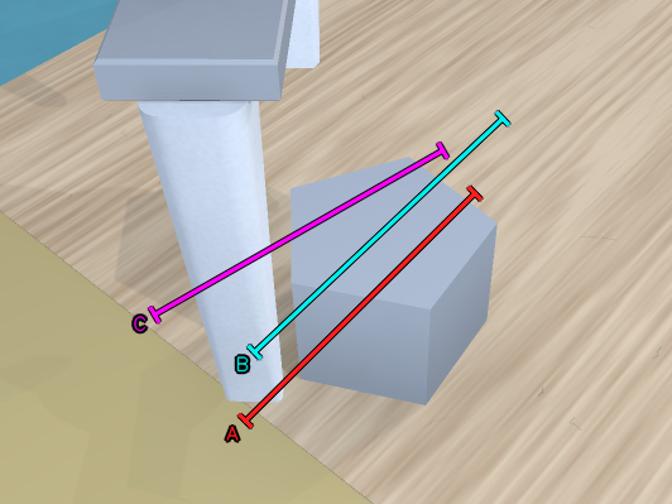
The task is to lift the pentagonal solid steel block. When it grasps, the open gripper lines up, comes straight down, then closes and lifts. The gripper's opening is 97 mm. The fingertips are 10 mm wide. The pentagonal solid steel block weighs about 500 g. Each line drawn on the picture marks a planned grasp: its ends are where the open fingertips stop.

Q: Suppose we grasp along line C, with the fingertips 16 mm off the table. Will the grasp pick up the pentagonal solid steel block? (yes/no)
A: no
